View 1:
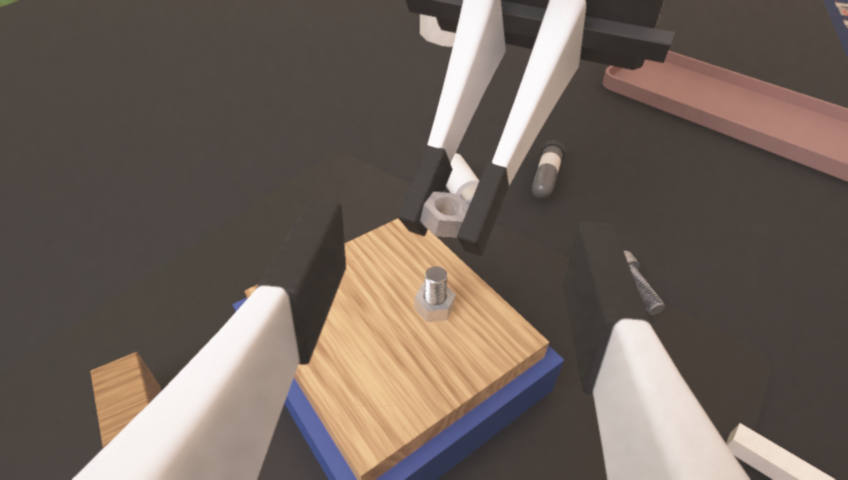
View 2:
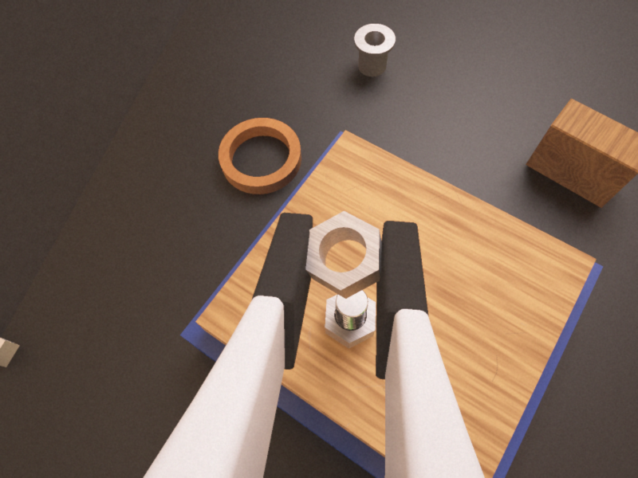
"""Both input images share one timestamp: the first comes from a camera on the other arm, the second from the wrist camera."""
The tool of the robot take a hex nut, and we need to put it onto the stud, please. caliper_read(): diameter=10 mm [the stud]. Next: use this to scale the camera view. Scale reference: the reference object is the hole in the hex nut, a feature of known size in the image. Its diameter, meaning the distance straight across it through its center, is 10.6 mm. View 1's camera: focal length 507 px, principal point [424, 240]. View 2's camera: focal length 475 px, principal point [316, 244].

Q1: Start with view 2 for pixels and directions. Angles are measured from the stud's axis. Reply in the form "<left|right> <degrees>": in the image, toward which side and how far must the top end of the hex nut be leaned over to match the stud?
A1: right 8
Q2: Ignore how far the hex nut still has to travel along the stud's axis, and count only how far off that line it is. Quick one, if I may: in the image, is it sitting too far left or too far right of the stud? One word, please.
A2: left
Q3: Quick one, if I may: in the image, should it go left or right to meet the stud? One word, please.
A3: right
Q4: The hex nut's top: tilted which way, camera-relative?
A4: Toward the camera.
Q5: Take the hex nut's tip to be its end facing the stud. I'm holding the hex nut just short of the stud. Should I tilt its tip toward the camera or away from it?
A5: Toward the camera.
